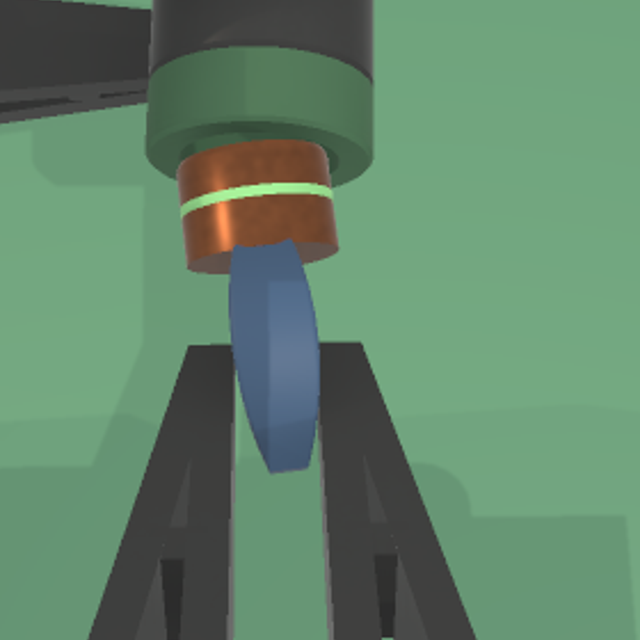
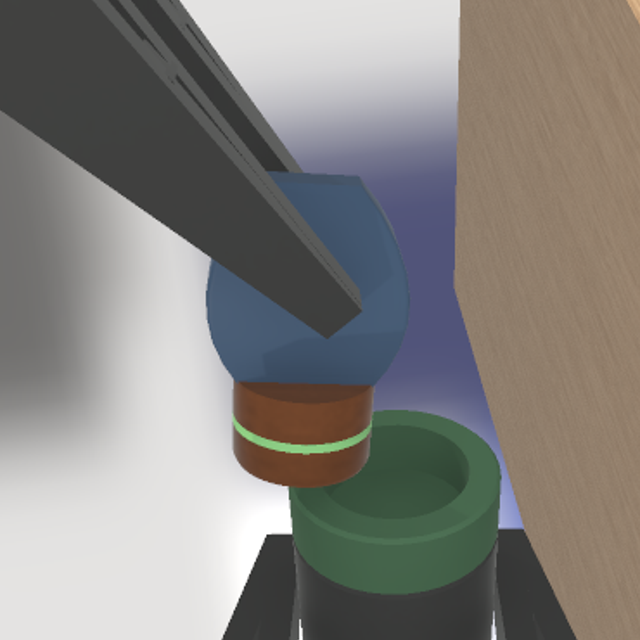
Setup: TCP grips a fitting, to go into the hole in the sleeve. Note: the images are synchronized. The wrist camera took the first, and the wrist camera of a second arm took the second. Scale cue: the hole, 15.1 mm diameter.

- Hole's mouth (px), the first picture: [259, 161]
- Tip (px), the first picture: [251, 159]
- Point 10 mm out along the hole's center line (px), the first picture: [256, 263]
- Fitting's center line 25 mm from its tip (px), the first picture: [285, 446]
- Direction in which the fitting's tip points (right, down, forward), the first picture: [-0.12, -0.98, 0.17]
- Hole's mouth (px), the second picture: [394, 469]
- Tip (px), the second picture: [301, 454]
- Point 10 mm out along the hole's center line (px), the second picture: [392, 386]
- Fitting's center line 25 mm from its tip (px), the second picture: [311, 201]
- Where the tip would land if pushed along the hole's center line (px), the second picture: [303, 479]
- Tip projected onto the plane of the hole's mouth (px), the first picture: [252, 125]
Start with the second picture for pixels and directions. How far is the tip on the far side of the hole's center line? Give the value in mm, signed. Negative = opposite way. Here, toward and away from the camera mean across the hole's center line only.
-1
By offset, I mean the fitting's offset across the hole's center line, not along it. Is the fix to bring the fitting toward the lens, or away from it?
Away from the lens, 1 mm.
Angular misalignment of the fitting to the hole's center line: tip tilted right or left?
Left
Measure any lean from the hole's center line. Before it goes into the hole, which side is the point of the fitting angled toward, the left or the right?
It's angled toward the left.
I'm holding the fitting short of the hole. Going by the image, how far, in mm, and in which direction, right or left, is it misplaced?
9 mm, left
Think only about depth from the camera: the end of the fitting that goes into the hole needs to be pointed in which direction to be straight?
Away from the camera
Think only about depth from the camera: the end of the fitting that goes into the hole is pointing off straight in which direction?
Toward the camera
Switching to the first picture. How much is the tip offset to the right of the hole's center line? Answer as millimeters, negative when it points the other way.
-1
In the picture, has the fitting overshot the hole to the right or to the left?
It has overshot to the left.
